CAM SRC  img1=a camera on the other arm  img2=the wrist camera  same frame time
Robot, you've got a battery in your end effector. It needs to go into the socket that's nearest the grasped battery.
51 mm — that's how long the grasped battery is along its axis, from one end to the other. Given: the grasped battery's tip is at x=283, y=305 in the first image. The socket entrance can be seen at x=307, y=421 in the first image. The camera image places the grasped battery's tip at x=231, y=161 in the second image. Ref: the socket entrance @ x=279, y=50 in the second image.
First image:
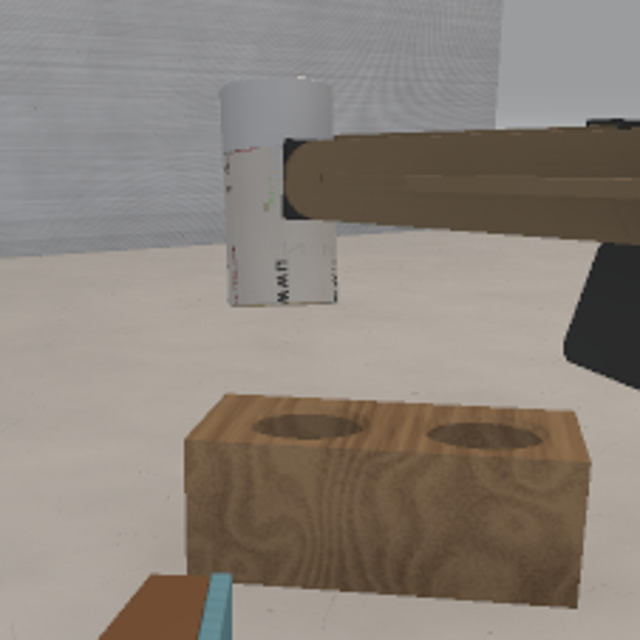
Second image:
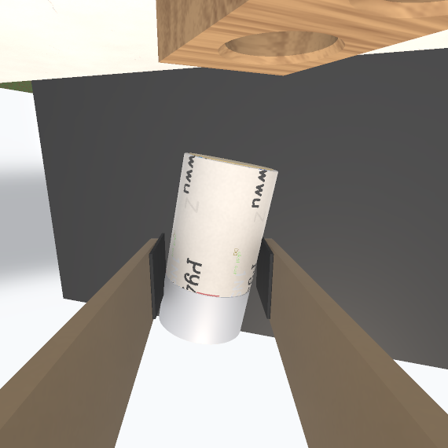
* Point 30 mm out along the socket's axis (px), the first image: x=308, y=295
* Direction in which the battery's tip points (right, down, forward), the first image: [0.03, 0.99, 0.13]
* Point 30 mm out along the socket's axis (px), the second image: x=272, y=177
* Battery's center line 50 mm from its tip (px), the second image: x=199, y=321
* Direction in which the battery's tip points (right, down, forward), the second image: [0.18, -0.94, -0.29]
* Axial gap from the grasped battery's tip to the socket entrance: 26 mm
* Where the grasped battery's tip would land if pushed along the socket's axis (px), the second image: x=233, y=53
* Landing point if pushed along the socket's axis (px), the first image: x=282, y=410
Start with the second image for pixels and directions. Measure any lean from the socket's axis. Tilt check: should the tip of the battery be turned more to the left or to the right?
left
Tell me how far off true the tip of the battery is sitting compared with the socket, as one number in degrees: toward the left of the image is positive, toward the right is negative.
-10°
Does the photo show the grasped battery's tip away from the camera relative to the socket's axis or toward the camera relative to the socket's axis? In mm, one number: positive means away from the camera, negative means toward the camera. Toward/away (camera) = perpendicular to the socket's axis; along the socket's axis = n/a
+1
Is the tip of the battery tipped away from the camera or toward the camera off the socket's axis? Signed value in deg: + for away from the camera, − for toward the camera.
+2
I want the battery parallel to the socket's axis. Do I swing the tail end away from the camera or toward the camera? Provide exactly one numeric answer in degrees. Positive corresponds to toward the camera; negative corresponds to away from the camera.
-2
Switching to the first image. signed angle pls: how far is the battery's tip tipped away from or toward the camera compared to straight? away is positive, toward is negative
-10°
